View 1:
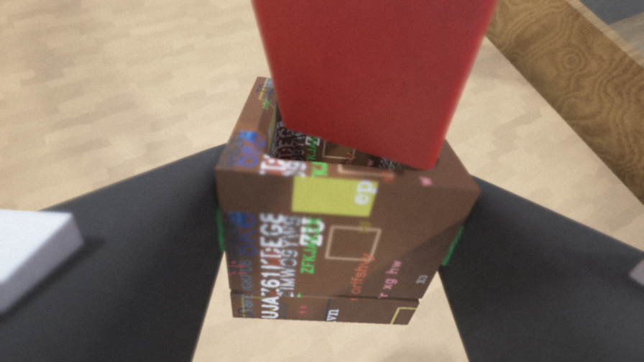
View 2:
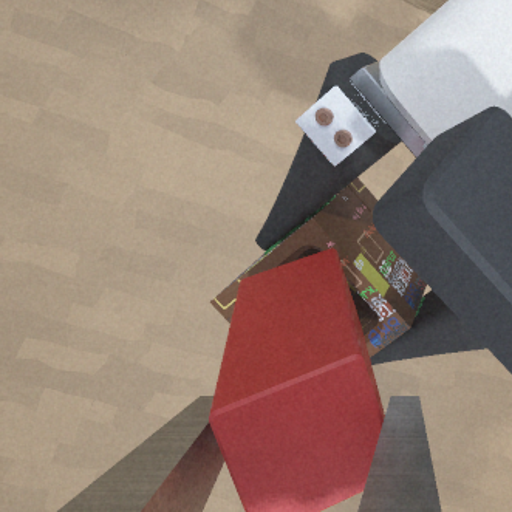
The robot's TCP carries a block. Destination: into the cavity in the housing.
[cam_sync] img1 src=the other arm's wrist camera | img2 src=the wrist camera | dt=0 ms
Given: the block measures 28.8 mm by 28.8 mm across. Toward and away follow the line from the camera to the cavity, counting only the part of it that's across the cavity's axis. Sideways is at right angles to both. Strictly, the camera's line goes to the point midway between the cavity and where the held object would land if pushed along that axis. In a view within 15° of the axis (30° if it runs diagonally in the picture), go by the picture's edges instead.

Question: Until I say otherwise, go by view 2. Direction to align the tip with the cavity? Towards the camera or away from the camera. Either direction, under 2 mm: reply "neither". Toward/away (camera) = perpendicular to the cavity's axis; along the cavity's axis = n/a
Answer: away
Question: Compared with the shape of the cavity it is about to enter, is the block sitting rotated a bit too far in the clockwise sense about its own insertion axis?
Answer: Yes
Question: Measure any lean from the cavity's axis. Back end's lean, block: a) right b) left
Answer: a
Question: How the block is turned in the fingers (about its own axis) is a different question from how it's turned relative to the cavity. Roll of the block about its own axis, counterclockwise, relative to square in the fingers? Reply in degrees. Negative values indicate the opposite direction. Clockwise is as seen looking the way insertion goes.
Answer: 15
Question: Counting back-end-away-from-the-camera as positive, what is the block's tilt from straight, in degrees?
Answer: -17 degrees
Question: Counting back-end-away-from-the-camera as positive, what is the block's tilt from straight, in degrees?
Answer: -17 degrees
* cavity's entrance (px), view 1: [343, 120]
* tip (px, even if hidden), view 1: [377, 98]
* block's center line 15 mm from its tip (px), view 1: [383, 26]
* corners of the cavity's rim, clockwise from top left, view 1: [278, 86], [397, 99], [434, 166], [260, 151]
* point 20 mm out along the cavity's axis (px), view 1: [358, 26]
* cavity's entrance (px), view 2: [309, 314]
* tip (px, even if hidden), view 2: [302, 305]
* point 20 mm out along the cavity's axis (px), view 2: [283, 350]
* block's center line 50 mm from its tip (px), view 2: [307, 394]
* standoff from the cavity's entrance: 8.6 mm
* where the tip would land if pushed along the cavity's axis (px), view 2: [313, 291]
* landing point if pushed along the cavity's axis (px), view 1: [368, 135]
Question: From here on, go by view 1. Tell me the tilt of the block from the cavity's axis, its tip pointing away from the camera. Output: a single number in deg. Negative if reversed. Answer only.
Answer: 22
